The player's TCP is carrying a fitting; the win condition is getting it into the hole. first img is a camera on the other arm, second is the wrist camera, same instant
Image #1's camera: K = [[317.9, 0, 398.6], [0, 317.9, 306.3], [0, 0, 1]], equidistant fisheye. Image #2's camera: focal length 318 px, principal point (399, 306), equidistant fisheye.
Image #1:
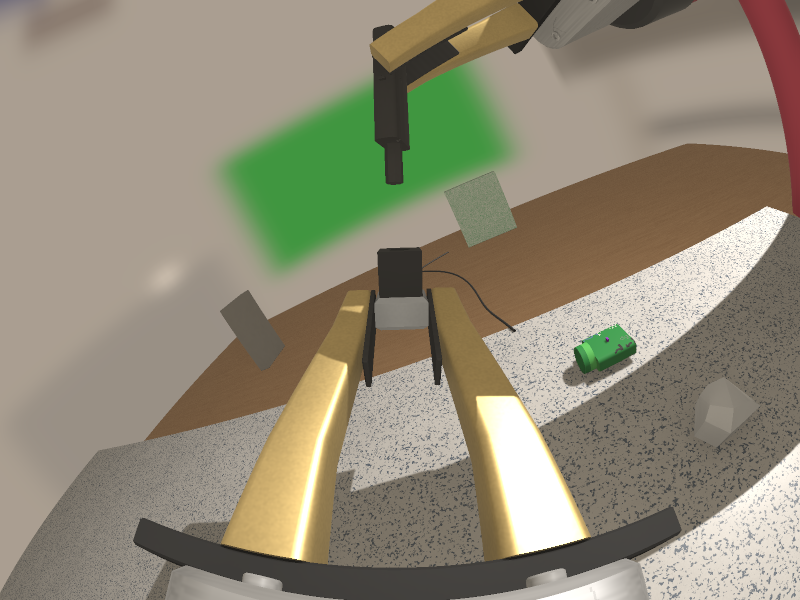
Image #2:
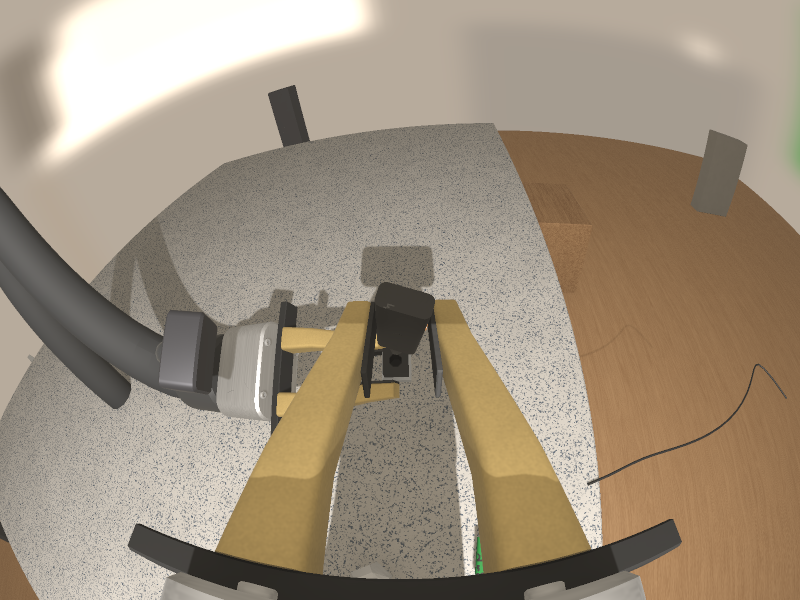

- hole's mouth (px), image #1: (399, 249)
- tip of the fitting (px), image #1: (394, 183)
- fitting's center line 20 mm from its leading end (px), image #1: (392, 124)
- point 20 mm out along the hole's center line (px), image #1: (397, 185)
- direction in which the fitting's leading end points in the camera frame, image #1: [0.04, 0.98, 0.19]
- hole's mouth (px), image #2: (395, 360)
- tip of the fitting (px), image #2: (396, 349)
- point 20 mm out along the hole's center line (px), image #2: (393, 351)
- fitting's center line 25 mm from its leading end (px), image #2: (399, 332)
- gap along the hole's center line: 21 mm
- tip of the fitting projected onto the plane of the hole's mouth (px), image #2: (397, 358)
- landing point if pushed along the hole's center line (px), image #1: (396, 249)
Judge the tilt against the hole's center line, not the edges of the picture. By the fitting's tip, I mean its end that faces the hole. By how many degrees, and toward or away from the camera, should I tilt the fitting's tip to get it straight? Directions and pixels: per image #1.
4 degrees, away from the camera.
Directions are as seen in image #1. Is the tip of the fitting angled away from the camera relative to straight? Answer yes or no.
no
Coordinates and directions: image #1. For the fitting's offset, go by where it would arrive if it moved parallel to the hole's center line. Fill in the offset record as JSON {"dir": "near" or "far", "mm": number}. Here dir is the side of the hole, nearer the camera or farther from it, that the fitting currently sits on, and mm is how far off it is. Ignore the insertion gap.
{"dir": "far", "mm": 1}
